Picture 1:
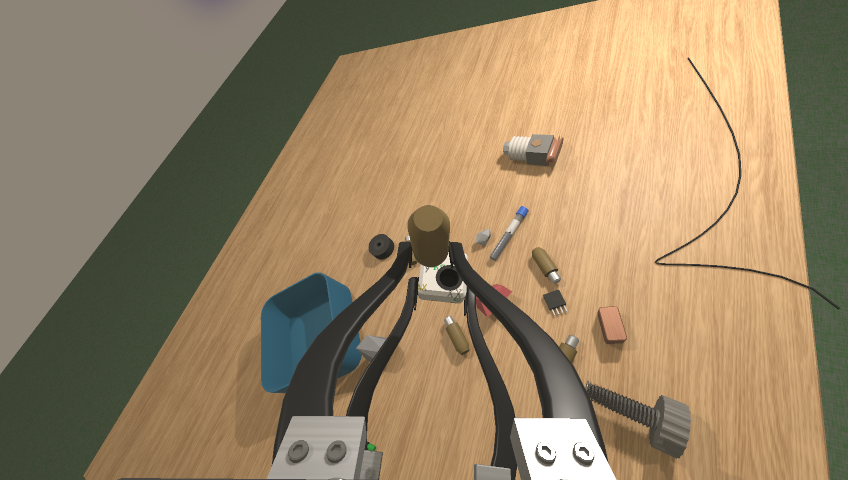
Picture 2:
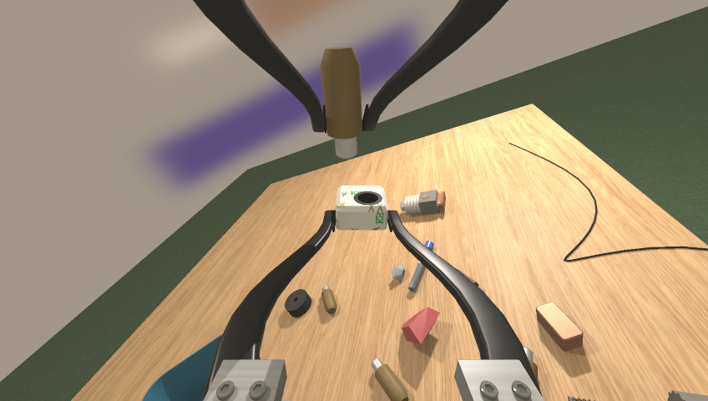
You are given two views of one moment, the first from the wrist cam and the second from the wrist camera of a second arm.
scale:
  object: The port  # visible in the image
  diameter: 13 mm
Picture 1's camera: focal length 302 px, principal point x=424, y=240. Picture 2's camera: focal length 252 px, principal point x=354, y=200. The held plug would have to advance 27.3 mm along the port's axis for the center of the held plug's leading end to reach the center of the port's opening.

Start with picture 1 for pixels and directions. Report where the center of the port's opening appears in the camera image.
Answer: x=449, y=277
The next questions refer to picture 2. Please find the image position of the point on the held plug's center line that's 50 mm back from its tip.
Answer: x=339, y=56
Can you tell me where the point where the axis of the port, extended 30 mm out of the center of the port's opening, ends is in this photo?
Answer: x=369, y=151
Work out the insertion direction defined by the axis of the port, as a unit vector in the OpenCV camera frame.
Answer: [0.00, 0.87, 0.49]
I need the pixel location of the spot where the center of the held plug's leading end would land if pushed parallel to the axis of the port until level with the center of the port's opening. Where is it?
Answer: x=347, y=197
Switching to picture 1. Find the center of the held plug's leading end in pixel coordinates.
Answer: x=431, y=258
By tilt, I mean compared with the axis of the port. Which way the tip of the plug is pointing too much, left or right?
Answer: It points too much to the right.
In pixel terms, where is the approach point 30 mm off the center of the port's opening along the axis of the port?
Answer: x=453, y=259
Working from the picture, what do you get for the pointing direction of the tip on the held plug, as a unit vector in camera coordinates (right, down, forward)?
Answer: [0.05, 0.38, 0.92]
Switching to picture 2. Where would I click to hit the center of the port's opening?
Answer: x=367, y=197
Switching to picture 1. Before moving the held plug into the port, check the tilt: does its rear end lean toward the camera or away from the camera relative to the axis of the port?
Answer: Toward
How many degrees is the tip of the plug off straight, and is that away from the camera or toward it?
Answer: 5°, away from the camera
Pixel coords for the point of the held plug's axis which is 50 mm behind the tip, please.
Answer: x=428, y=221
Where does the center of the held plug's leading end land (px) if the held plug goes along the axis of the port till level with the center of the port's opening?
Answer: x=429, y=274
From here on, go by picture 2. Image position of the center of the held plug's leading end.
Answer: x=346, y=156
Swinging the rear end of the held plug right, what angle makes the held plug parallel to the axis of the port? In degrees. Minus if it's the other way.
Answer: 3
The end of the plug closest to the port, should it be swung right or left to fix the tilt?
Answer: It should be swung left.
